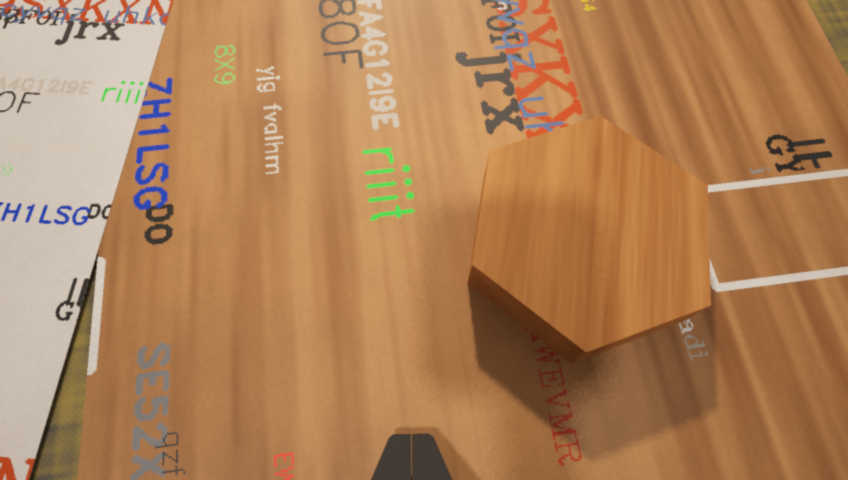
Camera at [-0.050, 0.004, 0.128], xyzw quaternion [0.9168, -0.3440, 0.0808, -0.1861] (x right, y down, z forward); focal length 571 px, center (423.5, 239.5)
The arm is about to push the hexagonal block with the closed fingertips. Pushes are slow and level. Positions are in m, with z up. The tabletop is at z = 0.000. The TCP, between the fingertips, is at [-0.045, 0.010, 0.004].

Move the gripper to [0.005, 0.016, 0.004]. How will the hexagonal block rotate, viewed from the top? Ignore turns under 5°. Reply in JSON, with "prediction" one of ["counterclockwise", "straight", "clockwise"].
{"prediction": "straight"}

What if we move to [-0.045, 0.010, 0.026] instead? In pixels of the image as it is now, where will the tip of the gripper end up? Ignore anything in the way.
[411, 433]
